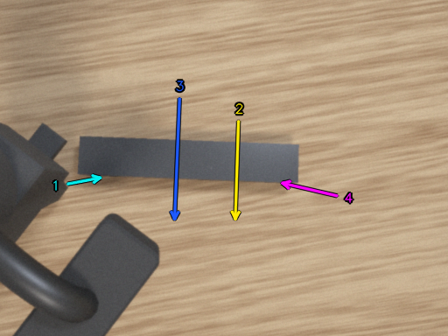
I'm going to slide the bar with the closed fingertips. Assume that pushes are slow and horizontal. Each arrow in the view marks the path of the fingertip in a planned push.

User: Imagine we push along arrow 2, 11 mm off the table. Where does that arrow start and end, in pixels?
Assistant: From (238, 121) to (235, 218)

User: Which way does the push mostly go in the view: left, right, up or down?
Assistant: down

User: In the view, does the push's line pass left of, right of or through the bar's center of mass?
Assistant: Right of it

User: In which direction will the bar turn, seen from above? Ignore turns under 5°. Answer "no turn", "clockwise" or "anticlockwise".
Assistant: clockwise
